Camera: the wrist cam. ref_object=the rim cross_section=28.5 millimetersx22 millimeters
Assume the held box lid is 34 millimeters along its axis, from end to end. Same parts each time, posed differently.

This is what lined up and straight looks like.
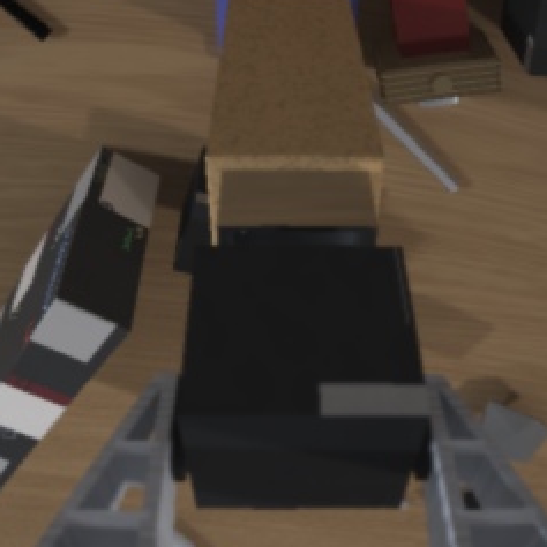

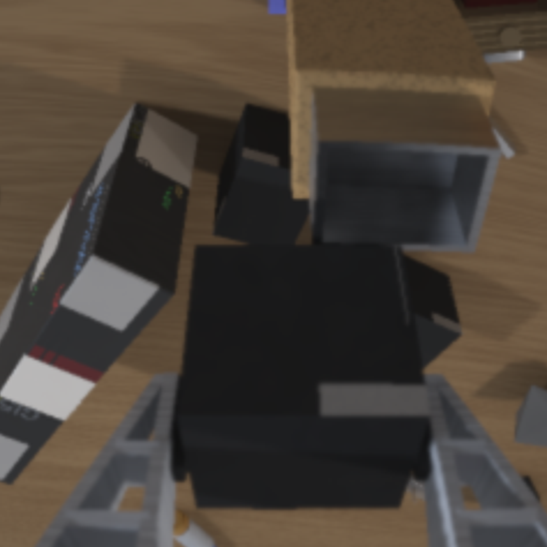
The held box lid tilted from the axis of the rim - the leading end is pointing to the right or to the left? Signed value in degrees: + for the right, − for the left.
0
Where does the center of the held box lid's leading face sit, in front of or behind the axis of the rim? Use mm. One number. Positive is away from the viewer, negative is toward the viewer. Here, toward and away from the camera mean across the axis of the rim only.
+19
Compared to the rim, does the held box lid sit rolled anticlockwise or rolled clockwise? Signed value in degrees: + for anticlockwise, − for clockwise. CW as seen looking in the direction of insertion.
0
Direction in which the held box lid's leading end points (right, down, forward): [0.00, -0.83, 0.56]

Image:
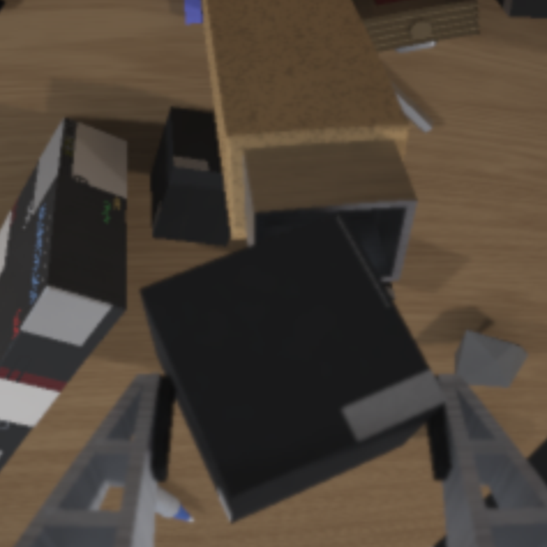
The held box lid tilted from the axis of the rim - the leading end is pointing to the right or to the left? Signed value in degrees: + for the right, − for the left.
-15
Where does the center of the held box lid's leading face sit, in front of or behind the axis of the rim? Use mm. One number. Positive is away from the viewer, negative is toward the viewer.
-4
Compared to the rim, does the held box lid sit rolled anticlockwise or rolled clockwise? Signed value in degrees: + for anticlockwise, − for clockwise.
+1
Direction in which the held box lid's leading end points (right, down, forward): [-0.42, -0.88, 0.23]

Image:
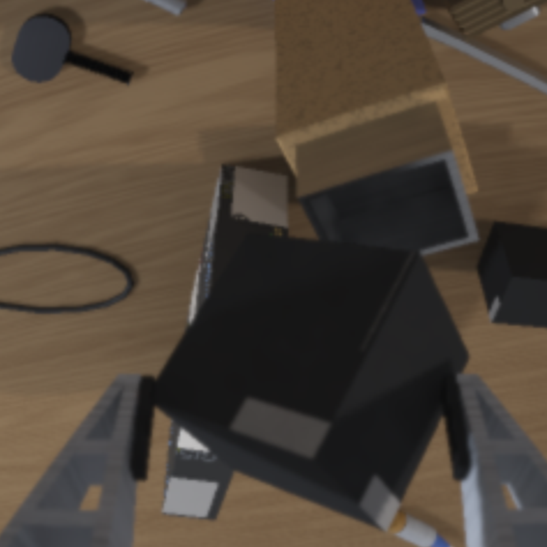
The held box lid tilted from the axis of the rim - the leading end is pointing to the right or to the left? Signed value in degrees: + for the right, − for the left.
+31
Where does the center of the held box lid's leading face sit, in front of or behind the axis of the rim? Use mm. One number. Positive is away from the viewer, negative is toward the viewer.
+3
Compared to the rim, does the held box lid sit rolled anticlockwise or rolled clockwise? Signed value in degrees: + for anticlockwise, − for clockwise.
+4
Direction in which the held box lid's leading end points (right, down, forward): [0.47, -0.85, 0.24]

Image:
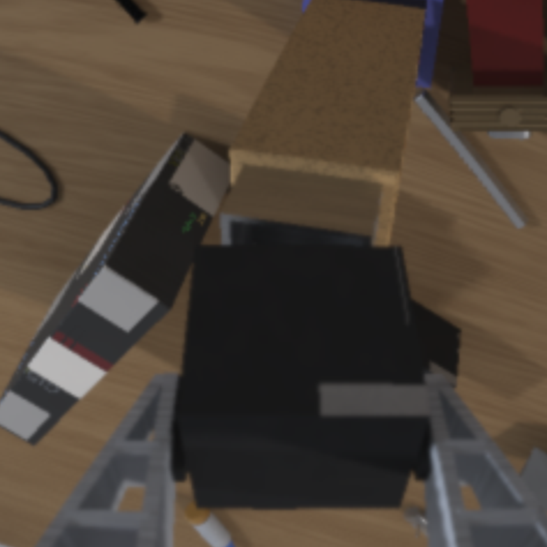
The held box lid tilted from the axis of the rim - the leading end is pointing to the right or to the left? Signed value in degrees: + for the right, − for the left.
-13
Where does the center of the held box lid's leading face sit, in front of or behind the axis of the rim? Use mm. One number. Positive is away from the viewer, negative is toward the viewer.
-3
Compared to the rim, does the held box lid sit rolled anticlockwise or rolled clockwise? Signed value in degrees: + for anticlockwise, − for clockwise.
0
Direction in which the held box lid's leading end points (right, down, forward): [0.00, -0.83, 0.56]

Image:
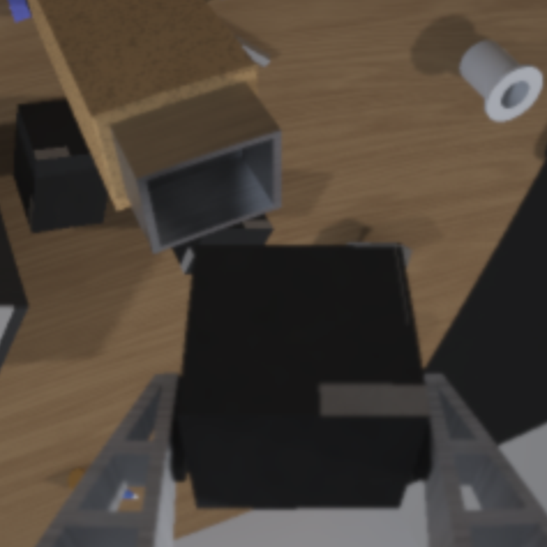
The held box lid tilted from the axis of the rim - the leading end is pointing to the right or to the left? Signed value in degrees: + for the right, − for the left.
+21
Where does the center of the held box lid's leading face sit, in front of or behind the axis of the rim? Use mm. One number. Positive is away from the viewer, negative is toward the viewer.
+5
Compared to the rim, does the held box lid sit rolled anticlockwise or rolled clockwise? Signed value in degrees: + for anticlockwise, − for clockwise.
-2
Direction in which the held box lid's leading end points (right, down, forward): [0.00, -0.83, 0.56]

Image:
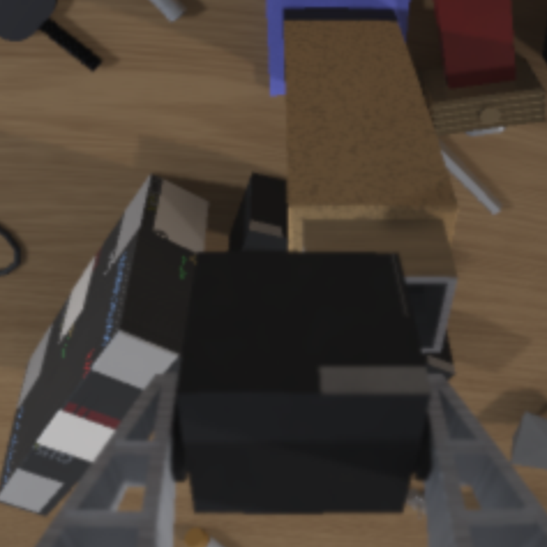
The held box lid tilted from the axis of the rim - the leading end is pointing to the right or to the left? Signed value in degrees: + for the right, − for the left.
-1
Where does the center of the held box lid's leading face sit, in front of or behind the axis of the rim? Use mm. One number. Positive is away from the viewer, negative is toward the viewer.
-9
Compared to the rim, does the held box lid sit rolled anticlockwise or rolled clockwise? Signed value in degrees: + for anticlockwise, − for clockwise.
-2
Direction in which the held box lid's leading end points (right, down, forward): [0.00, -0.73, 0.68]

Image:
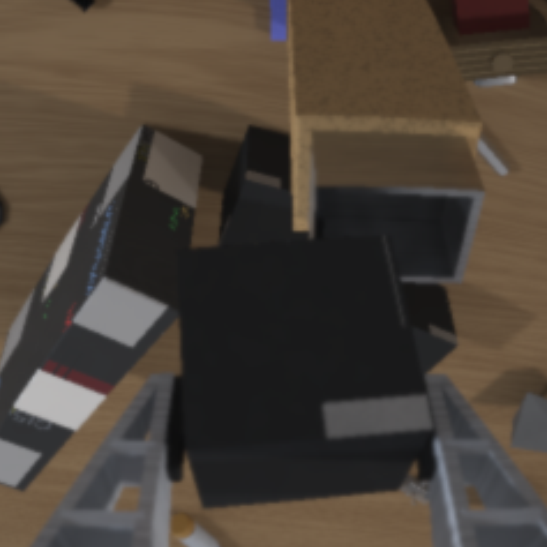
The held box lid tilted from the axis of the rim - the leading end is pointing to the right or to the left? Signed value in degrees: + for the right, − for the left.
-4
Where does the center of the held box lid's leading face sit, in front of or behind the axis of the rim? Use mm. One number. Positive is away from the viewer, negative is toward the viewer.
+5
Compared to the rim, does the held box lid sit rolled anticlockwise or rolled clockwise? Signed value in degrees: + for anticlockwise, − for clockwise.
0
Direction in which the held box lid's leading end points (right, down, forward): [-0.10, -0.91, 0.41]
